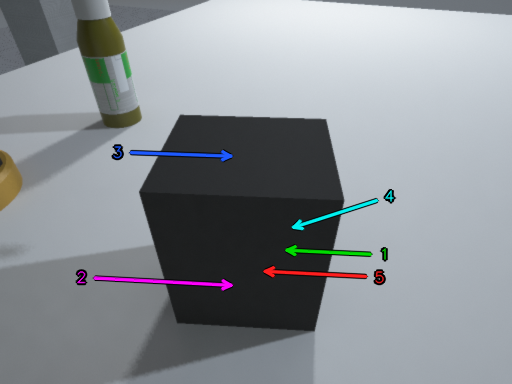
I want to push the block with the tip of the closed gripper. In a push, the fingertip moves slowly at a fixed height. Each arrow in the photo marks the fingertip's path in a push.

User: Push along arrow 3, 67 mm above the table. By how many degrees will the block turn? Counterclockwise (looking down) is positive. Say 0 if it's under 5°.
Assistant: -26

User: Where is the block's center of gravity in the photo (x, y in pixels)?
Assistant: [248, 225]
